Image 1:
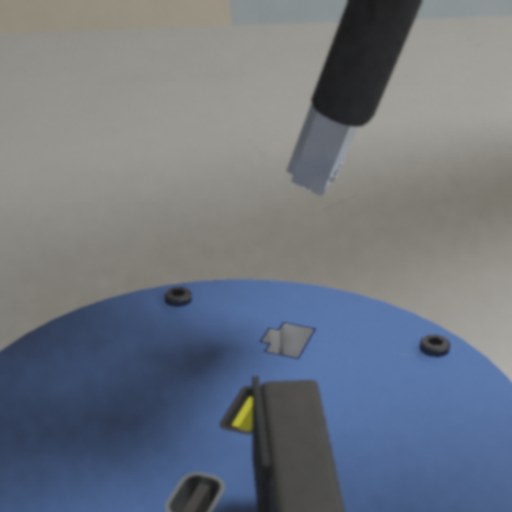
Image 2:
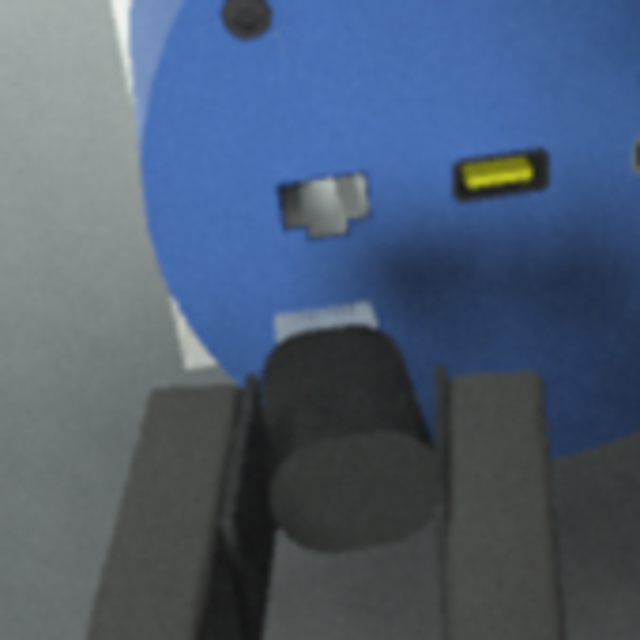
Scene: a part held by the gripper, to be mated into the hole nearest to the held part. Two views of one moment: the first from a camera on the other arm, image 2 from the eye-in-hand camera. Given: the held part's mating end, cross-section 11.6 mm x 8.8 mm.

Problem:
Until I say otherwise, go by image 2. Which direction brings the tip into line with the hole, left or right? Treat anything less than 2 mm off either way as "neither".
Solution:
right
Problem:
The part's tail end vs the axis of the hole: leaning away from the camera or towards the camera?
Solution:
towards
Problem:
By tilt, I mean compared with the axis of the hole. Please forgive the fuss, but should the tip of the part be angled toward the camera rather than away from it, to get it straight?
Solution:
Yes
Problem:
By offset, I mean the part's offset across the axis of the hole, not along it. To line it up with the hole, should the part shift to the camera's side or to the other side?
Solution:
the other side
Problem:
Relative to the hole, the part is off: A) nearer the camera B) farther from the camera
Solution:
A
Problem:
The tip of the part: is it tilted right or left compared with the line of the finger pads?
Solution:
left
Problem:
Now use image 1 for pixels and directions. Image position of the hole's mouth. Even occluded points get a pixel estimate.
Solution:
(290, 340)
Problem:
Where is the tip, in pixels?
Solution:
(314, 179)
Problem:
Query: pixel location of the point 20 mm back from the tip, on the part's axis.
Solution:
(352, 84)
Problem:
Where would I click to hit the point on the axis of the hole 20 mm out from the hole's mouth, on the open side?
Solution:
(293, 257)
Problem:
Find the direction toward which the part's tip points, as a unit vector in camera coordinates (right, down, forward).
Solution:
[-0.30, 0.75, 0.60]
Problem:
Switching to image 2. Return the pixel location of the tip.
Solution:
(325, 333)
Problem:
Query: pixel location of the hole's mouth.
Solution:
(324, 201)
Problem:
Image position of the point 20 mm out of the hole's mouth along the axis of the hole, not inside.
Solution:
(346, 276)
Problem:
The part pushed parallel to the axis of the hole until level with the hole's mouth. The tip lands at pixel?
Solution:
(288, 191)
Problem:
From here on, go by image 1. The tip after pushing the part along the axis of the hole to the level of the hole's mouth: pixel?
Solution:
(307, 330)
